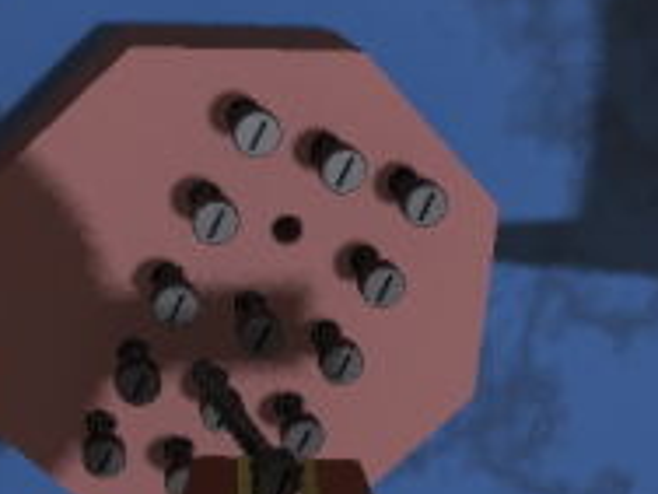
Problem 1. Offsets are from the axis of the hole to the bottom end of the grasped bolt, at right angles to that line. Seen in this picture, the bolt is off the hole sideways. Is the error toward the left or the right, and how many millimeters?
Toward the left, 22.1 mm
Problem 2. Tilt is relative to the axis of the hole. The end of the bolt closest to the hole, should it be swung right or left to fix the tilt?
It should be swung right.
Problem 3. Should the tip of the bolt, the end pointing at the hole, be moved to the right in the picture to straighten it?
Yes
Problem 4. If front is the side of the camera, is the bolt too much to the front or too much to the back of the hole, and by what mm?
Too much to the back, 9.8 mm.
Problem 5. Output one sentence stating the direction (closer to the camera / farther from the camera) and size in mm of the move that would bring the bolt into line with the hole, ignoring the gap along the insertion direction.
Move it 9.8 mm closer to the camera.
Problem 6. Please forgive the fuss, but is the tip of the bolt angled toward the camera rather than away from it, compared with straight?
Yes
